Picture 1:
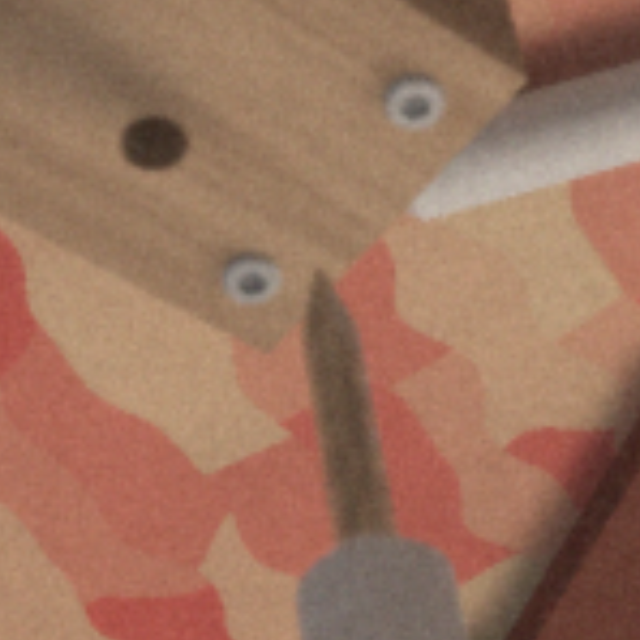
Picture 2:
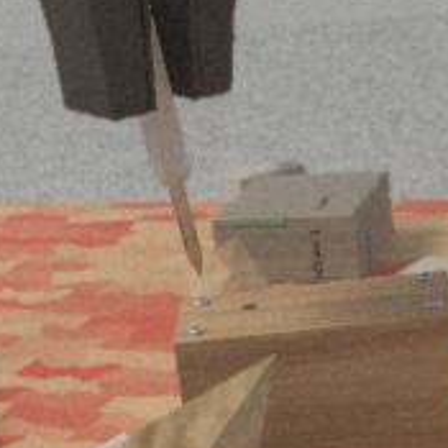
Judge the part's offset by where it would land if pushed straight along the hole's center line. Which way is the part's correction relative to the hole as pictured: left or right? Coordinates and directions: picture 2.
Right

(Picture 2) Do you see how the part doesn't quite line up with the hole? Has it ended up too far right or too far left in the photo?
It's ended up too far left.

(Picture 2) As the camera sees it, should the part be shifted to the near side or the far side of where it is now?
the far side

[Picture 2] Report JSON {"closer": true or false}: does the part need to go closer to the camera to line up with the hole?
{"closer": false}

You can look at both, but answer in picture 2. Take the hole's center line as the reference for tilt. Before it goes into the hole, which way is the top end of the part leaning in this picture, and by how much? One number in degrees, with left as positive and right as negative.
6.2°

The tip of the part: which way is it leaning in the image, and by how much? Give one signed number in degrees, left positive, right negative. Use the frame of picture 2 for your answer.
-6.2°

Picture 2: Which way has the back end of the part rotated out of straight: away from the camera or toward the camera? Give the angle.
Away from the camera, 2.6°

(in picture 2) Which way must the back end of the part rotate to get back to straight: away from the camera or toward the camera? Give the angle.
Toward the camera, 2.6°

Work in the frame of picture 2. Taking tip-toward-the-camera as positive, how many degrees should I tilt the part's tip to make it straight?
-2.6 degrees
